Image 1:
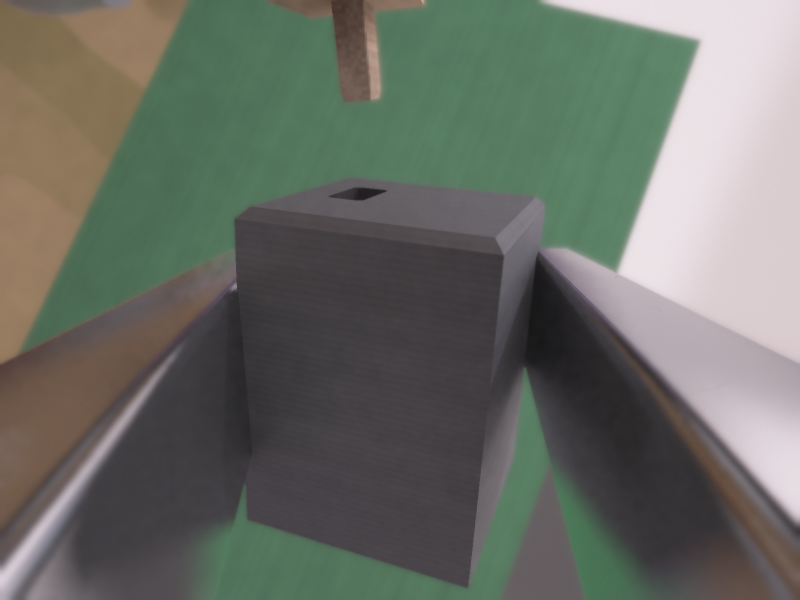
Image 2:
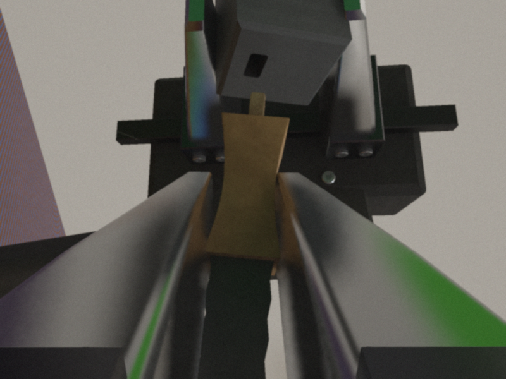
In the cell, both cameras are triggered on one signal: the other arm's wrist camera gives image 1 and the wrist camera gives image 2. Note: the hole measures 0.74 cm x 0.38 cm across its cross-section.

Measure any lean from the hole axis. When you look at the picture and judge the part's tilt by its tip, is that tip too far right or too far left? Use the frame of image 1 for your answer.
The tip is too far right.

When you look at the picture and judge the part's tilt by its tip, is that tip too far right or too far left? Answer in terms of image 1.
The tip is too far right.
